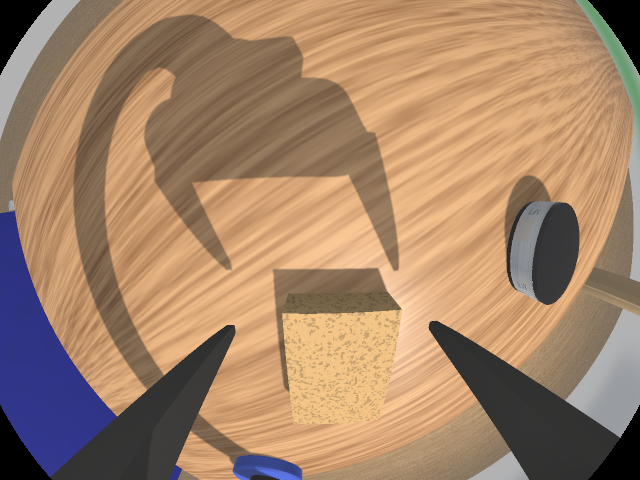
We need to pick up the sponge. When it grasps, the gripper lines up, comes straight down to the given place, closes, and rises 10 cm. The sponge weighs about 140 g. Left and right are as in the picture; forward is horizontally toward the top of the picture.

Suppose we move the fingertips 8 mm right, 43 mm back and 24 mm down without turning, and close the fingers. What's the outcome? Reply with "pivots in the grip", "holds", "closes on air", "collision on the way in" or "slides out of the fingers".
holds
